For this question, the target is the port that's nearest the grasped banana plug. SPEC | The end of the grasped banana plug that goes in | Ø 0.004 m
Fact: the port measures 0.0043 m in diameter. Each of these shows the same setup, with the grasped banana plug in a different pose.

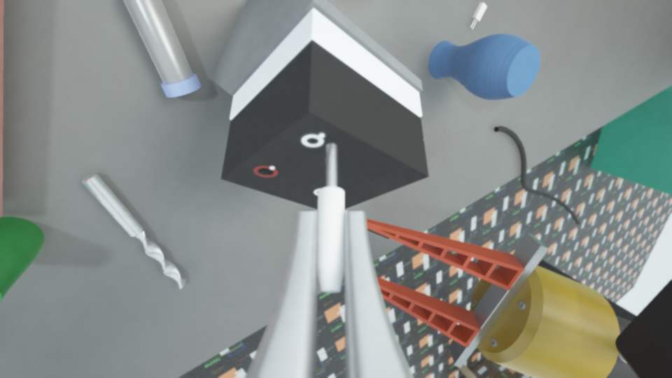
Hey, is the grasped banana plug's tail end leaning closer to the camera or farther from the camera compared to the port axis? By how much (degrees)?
0 deg
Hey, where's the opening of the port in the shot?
(312, 140)
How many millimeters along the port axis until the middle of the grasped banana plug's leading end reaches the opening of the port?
1.9 mm

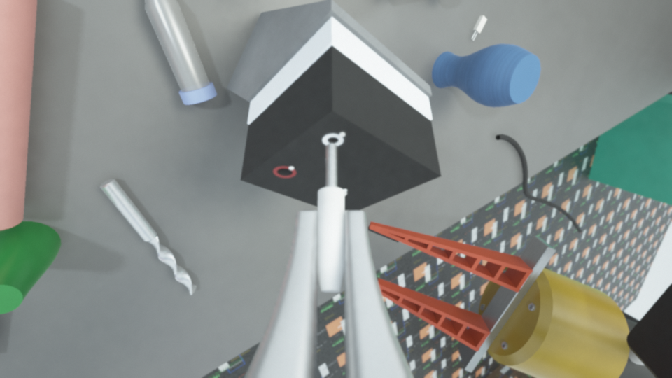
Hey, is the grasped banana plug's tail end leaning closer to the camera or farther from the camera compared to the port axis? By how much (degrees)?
Farther, 2 deg
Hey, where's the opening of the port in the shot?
(332, 140)
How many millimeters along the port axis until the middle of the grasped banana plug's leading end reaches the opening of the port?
5.5 mm

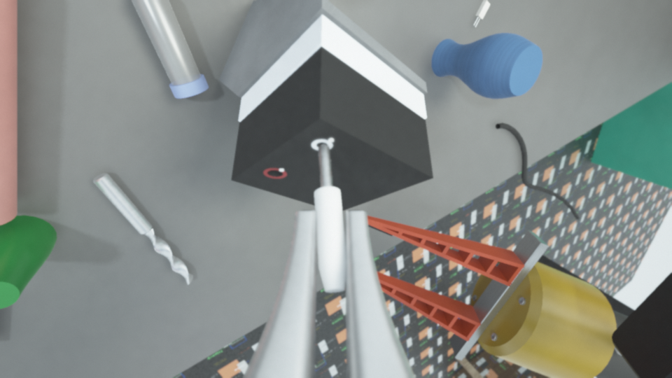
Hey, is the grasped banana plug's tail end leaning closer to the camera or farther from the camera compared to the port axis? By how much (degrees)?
Closer, 4 deg
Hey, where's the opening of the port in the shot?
(322, 145)
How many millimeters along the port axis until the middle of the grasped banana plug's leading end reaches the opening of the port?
2.7 mm

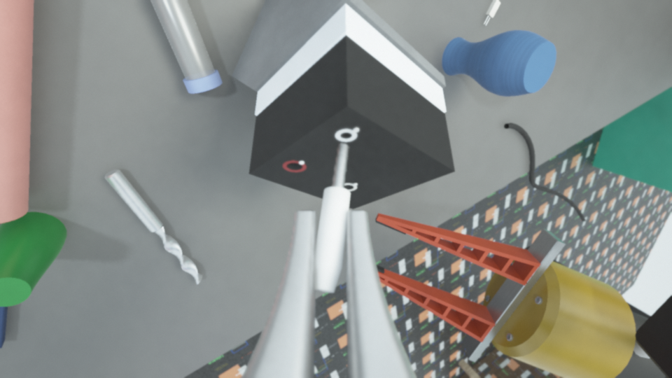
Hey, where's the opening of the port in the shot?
(346, 135)
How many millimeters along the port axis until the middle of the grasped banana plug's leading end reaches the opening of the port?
4.7 mm

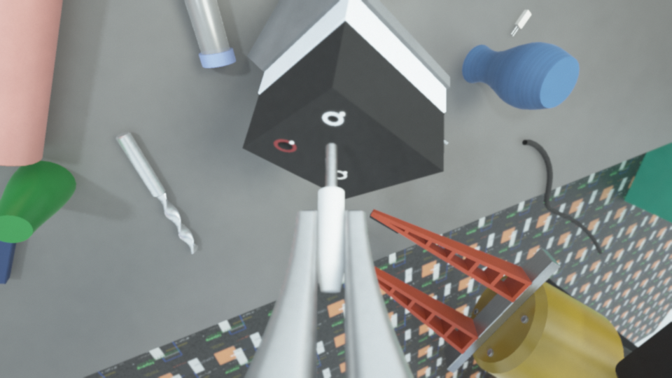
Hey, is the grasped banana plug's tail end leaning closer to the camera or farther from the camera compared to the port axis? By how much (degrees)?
Closer, 1 deg
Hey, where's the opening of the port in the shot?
(332, 118)
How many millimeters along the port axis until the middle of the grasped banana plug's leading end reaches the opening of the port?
11.1 mm

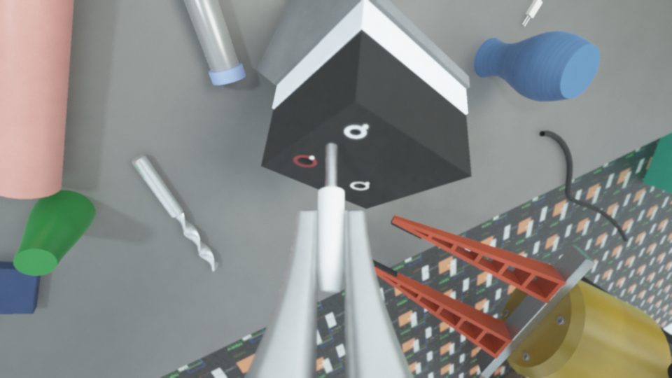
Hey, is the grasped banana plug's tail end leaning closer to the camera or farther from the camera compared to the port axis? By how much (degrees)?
Closer, 1 deg
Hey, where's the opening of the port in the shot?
(355, 132)
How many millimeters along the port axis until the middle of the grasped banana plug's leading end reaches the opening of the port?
5.0 mm

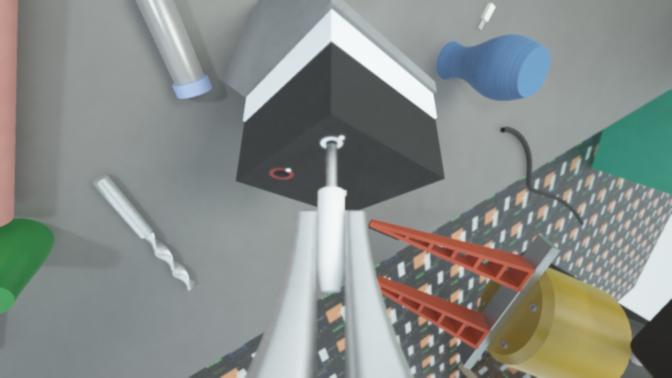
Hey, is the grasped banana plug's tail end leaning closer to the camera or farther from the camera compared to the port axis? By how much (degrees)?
0 deg
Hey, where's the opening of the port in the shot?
(331, 143)
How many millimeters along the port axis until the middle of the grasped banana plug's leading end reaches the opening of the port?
0.8 mm

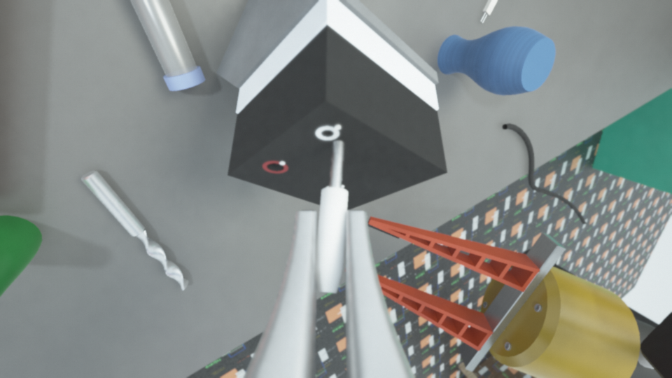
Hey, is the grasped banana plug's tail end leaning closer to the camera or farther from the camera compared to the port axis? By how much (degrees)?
Farther, 6 deg
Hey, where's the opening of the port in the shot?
(327, 133)
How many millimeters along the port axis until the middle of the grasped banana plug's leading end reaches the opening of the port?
0.3 mm
